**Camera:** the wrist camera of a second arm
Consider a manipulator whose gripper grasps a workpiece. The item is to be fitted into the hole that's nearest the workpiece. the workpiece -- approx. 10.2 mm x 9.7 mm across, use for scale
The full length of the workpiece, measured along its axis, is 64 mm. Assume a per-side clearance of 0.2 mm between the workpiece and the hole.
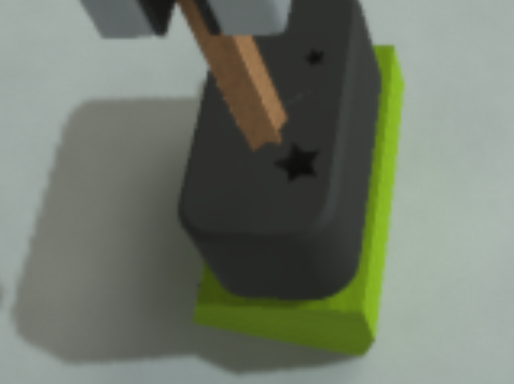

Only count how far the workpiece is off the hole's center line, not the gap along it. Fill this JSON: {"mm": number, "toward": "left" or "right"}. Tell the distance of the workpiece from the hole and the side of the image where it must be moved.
{"mm": 3.6, "toward": "right"}
